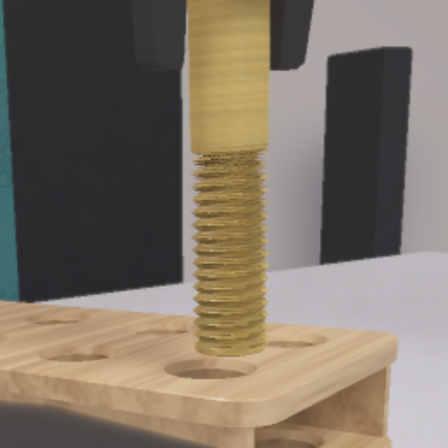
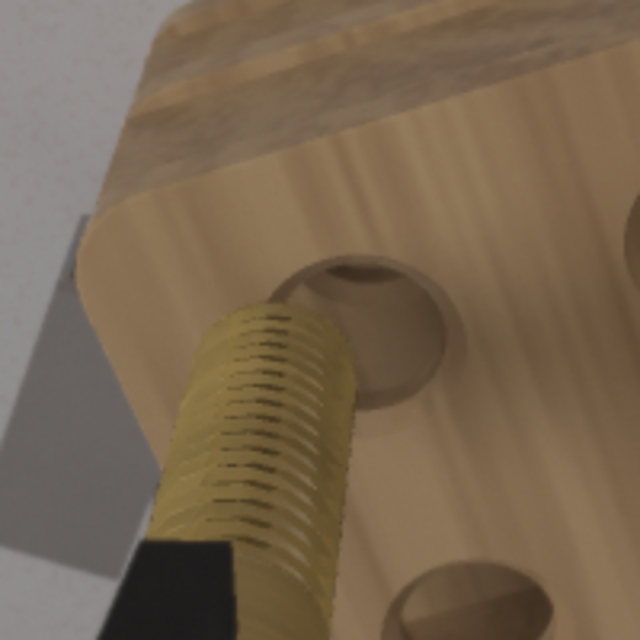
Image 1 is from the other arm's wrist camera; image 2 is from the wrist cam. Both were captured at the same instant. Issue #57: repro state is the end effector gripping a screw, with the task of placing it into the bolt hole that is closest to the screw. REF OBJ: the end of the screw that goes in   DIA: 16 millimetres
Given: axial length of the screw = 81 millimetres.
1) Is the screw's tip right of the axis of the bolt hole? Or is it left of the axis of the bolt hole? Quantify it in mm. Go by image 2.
7.8 mm left
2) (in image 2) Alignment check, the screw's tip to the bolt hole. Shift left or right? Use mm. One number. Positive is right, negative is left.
7.8
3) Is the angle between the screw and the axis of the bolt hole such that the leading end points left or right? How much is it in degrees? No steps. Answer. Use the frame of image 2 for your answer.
1° right
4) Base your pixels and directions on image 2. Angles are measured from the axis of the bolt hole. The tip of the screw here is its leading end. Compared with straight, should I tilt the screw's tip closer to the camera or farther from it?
Closer to the camera.
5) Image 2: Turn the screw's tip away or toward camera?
toward
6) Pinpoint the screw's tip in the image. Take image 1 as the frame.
(230, 348)
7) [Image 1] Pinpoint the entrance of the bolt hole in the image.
(209, 368)
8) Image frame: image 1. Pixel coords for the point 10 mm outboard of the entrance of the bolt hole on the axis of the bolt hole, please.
(210, 324)
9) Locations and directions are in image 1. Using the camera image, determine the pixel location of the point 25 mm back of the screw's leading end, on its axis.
(229, 230)
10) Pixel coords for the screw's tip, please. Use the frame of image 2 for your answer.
(276, 372)
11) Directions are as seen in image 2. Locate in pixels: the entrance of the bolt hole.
(360, 348)
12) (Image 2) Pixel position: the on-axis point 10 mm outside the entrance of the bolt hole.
(357, 403)
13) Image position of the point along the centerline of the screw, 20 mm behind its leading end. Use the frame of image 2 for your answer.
(254, 485)
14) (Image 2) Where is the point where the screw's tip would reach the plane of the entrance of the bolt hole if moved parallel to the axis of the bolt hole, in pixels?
(280, 341)
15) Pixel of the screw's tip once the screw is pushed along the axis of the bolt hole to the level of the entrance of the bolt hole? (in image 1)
(230, 374)
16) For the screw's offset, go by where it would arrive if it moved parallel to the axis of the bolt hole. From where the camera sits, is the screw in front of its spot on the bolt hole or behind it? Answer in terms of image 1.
in front
